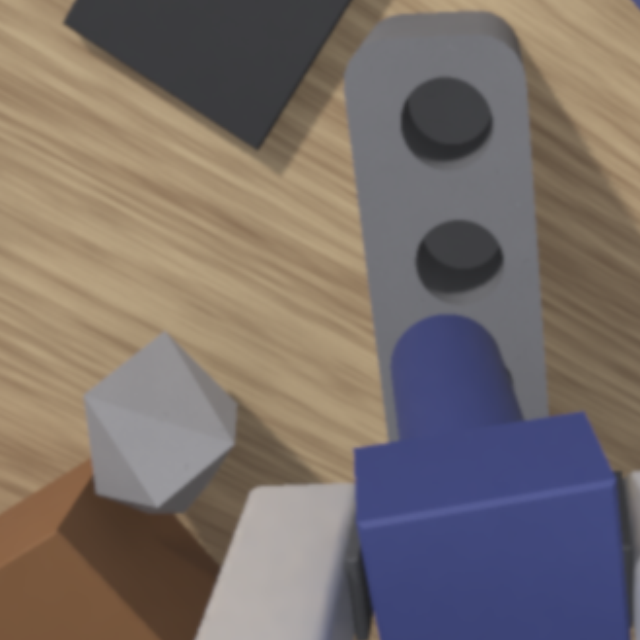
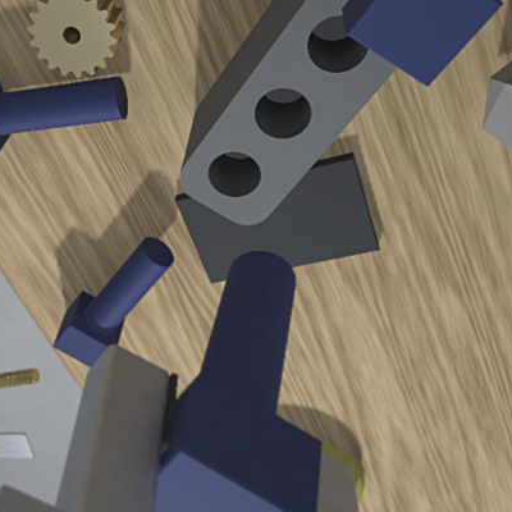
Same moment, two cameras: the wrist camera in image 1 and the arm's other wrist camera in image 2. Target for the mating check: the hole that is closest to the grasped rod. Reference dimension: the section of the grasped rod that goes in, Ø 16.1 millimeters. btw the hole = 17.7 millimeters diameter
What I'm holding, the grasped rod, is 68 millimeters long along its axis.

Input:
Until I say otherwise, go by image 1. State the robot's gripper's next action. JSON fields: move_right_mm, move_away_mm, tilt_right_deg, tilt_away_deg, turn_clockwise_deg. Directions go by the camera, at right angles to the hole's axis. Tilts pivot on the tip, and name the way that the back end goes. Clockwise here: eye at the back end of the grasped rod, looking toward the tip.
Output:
{"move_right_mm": 0.9, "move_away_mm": 6.4, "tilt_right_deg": -6, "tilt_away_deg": 1, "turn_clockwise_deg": 0}
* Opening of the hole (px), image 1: x=460, y=263
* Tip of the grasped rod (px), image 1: x=446, y=366
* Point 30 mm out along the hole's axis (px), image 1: x=456, y=310
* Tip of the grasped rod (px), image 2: x=261, y=279
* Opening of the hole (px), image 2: x=282, y=114
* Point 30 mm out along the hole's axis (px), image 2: x=281, y=162
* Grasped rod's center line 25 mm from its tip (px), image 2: x=246, y=348
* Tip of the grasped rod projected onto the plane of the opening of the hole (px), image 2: x=270, y=128
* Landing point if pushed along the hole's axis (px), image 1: x=458, y=231
